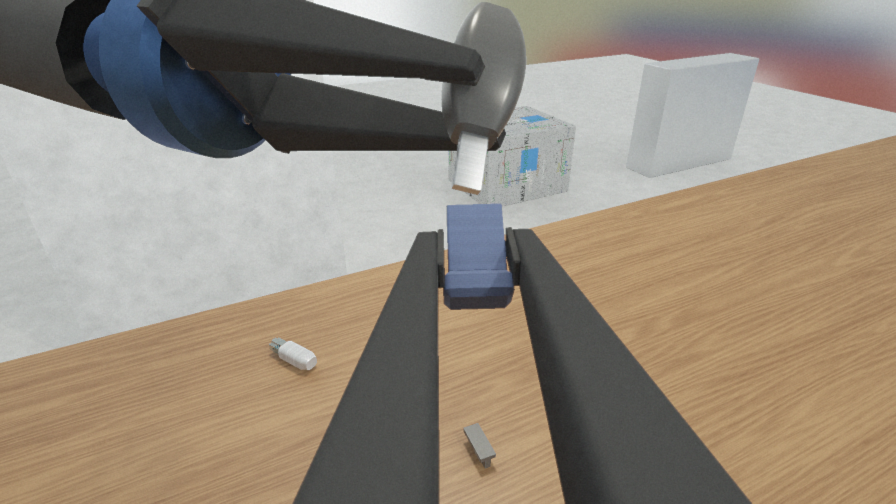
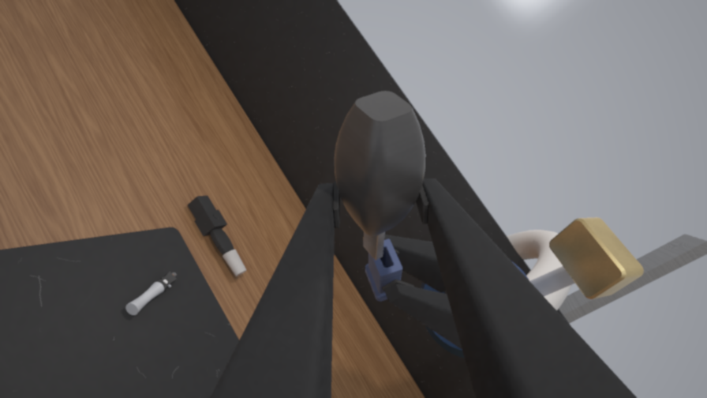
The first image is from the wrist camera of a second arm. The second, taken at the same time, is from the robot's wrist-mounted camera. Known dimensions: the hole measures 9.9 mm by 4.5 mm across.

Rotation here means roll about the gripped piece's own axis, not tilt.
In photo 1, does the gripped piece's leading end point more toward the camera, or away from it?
Toward
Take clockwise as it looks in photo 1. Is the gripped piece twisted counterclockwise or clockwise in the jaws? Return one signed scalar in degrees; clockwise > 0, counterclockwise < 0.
+31
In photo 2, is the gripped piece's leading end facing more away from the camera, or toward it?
Away
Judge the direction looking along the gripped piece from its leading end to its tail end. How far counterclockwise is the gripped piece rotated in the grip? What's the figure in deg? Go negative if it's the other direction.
-31
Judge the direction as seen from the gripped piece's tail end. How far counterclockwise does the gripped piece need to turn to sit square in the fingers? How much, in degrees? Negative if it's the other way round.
-31
